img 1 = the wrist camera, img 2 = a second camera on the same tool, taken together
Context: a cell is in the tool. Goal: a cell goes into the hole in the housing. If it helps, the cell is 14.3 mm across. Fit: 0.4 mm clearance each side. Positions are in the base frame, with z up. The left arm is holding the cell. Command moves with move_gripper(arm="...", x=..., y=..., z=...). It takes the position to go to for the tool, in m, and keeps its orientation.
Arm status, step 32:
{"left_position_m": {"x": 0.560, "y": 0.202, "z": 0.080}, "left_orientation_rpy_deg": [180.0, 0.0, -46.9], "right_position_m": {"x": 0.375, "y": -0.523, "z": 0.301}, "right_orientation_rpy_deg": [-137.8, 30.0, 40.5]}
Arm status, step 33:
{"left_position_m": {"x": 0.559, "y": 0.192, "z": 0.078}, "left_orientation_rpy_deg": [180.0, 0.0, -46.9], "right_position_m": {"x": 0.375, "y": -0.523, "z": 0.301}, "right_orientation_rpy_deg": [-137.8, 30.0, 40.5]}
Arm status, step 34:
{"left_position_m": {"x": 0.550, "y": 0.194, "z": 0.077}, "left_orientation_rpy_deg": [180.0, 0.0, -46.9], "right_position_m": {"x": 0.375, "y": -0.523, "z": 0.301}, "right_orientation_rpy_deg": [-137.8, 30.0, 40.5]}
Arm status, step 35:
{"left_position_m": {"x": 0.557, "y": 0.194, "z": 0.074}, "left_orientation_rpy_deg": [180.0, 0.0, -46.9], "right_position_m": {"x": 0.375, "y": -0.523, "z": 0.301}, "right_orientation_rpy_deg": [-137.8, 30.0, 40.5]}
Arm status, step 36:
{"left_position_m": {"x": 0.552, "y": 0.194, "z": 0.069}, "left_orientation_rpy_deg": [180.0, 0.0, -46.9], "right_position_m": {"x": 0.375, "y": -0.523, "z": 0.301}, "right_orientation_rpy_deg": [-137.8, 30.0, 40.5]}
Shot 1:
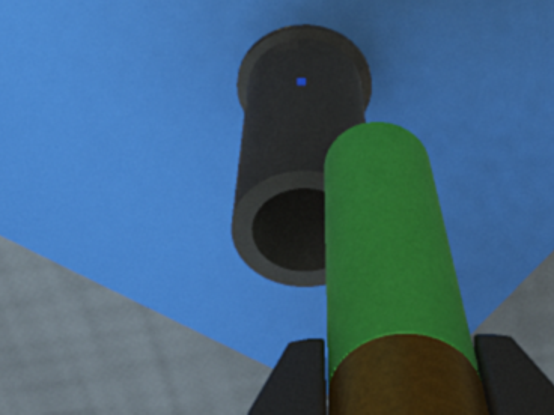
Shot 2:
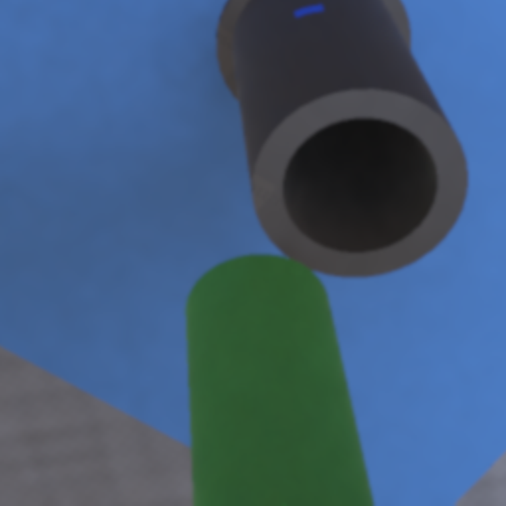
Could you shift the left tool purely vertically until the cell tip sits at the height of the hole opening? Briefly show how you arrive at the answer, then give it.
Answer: Now at {"x": 0.552, "y": 0.194, "z": 0.069}
Move by {"x": 0.000, "y": 0.000, "z": -0.002}
x: 0.552 + 0.000 = 0.552
y: 0.194 + 0.000 = 0.194
z: 0.069 - 0.002 = 0.067
So: move_gripper(arm="left", x=0.552, y=0.194, z=0.067)
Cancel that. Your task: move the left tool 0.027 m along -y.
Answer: move_gripper(arm="left", x=0.552, y=0.167, z=0.069)
